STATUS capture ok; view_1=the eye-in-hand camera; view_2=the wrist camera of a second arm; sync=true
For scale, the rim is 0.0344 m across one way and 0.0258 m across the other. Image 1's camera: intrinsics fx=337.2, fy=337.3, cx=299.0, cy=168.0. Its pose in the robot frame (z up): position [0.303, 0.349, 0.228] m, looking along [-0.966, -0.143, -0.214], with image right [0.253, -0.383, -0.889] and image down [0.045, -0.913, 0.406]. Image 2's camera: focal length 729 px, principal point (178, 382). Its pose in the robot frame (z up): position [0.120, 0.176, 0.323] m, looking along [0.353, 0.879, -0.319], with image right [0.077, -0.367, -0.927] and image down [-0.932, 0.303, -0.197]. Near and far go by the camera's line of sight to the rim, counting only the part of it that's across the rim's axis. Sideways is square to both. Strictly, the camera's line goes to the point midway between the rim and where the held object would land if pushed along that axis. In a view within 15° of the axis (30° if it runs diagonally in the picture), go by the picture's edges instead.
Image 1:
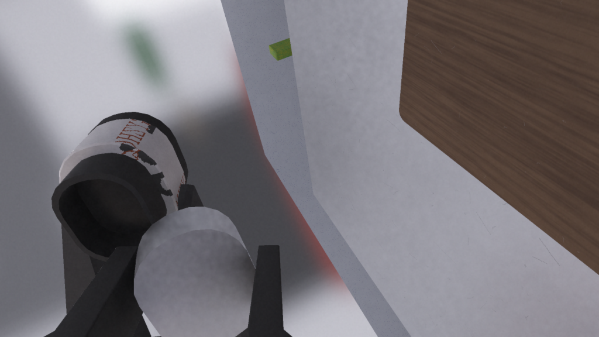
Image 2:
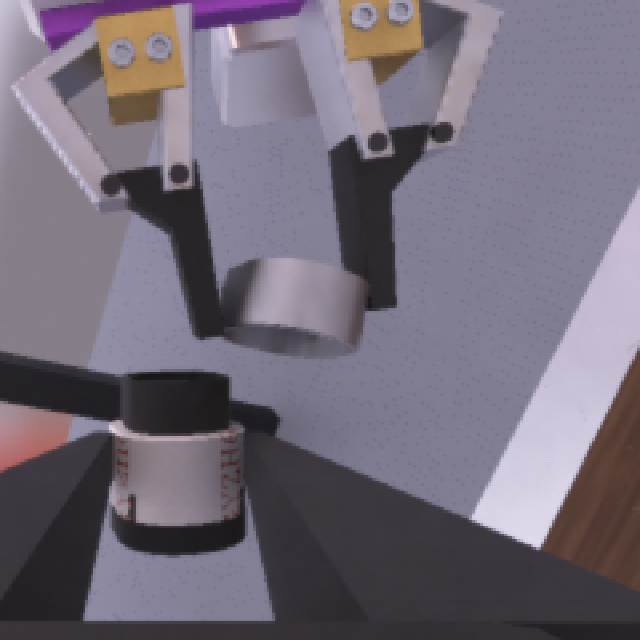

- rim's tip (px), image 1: (108, 221)
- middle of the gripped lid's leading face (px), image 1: (198, 262)
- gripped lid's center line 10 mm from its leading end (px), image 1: (201, 281)
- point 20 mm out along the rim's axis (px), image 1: (82, 269)
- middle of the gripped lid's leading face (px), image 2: (282, 342)
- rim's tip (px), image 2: (173, 375)
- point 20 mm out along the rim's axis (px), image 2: (171, 298)
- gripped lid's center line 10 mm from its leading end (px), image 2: (290, 302)
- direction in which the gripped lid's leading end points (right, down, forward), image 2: [-0.20, 0.98, -0.10]
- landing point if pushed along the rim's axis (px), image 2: (283, 377)
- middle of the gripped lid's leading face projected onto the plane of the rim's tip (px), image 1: (201, 244)

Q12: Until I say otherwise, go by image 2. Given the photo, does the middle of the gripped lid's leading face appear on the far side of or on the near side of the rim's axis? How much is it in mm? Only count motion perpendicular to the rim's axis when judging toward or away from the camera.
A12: 9.8 mm to the near side

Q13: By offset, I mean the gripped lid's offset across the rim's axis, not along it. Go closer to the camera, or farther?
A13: Farther.

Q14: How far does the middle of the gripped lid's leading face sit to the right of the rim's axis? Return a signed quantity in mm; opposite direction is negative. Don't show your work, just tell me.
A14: 27.4

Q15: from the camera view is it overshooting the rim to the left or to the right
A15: to the right

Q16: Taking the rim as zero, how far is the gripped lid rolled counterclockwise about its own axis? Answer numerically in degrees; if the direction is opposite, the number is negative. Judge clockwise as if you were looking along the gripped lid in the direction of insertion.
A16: 5

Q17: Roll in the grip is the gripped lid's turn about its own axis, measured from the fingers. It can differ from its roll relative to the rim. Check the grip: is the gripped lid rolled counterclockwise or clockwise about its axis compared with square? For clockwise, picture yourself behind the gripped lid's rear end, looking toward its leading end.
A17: counterclockwise

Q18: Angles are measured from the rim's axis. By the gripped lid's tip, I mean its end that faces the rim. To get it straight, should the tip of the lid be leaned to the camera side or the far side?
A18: Lean it 12° to the far side.

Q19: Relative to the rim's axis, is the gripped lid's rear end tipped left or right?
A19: right

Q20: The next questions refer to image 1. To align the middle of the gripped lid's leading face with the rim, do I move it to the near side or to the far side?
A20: near side

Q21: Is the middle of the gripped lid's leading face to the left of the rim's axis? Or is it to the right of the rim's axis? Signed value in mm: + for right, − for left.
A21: 29.1

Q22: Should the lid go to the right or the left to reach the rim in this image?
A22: The left
